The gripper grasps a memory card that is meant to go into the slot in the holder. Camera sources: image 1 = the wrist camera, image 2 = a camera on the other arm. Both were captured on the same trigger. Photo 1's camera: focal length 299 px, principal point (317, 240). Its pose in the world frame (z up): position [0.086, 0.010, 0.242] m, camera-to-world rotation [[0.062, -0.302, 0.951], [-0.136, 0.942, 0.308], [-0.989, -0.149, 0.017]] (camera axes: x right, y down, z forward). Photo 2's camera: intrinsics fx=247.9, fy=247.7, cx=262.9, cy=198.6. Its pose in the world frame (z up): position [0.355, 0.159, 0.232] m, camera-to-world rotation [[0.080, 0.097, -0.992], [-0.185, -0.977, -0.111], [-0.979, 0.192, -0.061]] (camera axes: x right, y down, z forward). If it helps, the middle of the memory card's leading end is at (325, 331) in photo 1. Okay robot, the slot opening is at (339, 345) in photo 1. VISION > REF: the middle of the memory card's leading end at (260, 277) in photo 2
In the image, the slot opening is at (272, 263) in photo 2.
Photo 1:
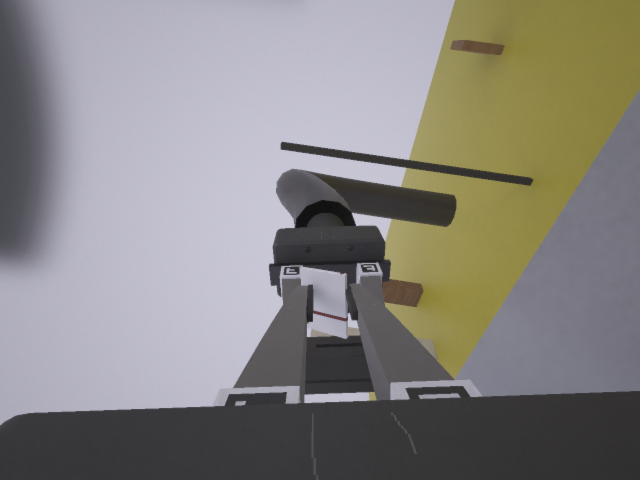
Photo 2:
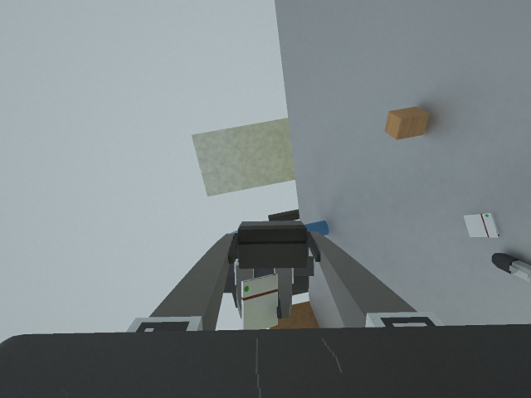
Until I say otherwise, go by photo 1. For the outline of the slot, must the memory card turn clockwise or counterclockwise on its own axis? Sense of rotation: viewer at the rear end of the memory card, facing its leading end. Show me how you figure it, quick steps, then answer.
Across its leading end, its midline runs from (304, 326) to (347, 338)
Matched to the slot, that would run from (300, 333) to (349, 330)
So it's rolled about 32° clockwise
Final answer: counterclockwise

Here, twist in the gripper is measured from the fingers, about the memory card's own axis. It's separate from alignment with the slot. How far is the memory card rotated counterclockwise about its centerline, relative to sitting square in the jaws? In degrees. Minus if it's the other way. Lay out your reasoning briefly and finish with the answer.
Across its leading end, its midline runs from (304, 326) to (347, 338)
Square in the fingers, that would run from (300, 333) to (349, 330)
So it's rolled about 32° clockwise
Final answer: -32

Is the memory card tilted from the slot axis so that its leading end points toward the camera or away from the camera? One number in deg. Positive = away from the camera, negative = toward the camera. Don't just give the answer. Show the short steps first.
If it were straight, the memory card would be seen about 55° from end-on
It's seen about 59° from end-on
Its rear end leans 59 - 55 = 4° away from the camera, so its leading end points toward the camera
Final answer: -4

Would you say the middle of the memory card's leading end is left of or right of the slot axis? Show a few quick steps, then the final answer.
Leading end at (325, 331), slot at (339, 345)
Gap along the axis ≈ 8.9 mm
Pushed straight in, it lands at (325, 347)
Its miss has a component of 14.3 px left
Scale that way ≈ 1.99 px/mm
Offset = 14.3 / 1.99 = 7.2 mm
Final answer: left

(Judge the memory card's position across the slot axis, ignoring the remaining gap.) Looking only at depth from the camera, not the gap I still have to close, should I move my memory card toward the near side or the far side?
Toward the far side.

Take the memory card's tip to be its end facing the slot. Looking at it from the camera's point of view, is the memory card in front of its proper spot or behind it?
front
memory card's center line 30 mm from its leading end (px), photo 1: (322, 274)
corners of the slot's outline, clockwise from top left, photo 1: (315, 344), (363, 342), (364, 345), (315, 347)
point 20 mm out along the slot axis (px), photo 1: (339, 310)
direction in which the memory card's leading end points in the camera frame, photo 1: [0.05, 0.97, 0.25]
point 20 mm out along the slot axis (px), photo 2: (272, 295)
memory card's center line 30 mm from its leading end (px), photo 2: (260, 326)
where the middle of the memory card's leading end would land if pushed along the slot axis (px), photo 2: (260, 262)

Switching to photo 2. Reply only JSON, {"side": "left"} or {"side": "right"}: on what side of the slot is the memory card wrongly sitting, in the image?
{"side": "left"}

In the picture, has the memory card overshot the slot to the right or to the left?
It has overshot to the left.
